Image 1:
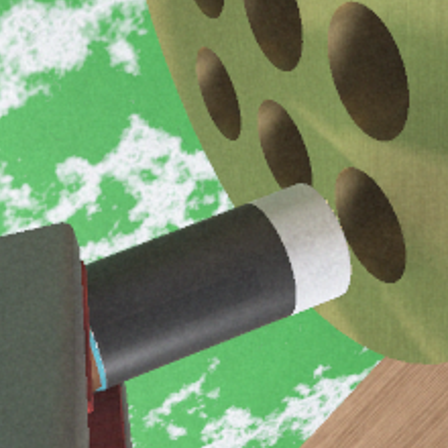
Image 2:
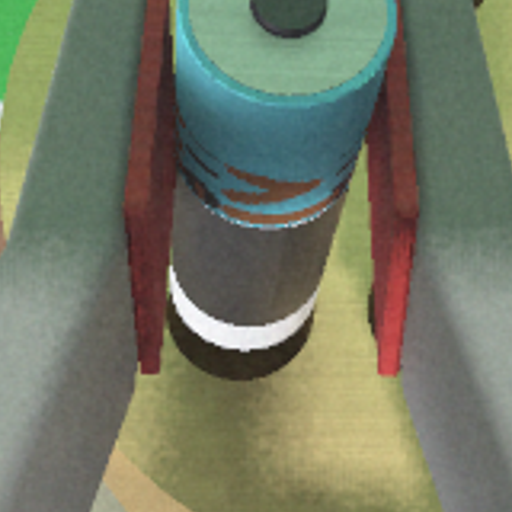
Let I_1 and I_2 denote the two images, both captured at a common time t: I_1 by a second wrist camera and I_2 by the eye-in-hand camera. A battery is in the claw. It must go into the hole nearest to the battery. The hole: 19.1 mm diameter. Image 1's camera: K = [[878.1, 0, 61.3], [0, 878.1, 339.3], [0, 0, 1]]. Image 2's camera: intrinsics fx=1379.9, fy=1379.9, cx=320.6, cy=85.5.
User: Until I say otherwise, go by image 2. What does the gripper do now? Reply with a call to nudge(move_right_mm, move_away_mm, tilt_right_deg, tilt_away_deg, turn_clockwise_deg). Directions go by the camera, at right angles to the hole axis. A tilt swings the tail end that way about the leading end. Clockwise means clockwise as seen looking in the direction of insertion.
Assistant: nudge(-0.4, -1.1, -3, 0, 0)
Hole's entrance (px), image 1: [368, 225]
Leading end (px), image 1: [319, 239]
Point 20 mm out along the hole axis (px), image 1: [250, 276]
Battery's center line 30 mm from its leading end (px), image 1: [139, 309]
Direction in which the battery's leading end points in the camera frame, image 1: [0.93, -0.36, 0.10]
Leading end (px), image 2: [244, 279]
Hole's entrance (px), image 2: [240, 307]
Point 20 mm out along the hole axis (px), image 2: [241, 251]
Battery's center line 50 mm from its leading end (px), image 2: [274, 91]
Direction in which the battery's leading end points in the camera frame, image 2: [-0.10, 0.47, 0.88]
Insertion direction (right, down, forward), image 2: [-0.06, 0.47, 0.88]
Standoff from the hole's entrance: 7.7 mm
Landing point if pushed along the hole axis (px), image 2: [243, 299]
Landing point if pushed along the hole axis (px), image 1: [364, 220]
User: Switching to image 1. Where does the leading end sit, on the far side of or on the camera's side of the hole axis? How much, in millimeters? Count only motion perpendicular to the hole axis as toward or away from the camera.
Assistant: Far side, 0.5 mm
